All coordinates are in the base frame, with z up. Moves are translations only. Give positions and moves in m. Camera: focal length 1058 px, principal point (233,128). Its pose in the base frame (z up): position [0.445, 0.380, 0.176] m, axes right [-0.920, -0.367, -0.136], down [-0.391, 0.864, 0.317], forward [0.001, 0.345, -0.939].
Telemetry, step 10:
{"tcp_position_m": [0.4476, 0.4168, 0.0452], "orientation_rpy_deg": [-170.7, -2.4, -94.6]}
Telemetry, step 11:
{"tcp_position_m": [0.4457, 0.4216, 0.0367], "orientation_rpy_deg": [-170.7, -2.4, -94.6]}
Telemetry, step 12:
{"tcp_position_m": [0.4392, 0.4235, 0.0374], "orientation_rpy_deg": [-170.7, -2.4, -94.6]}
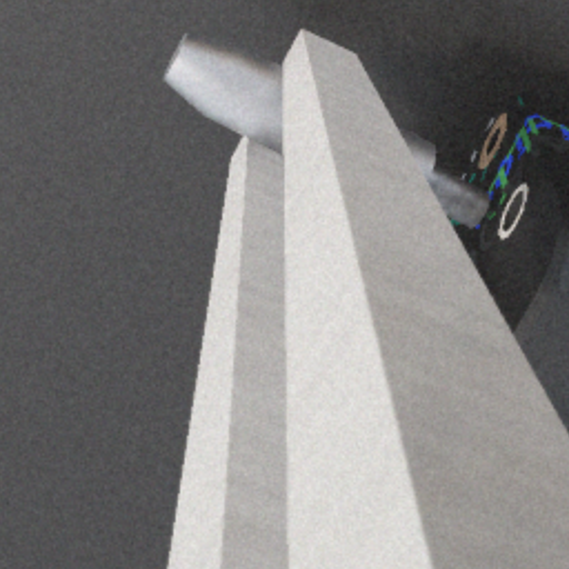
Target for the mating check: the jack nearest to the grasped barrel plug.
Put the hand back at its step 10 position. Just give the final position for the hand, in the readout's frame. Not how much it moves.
[0.4476, 0.4168, 0.0452]
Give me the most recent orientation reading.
[-170.7, -2.4, -94.6]
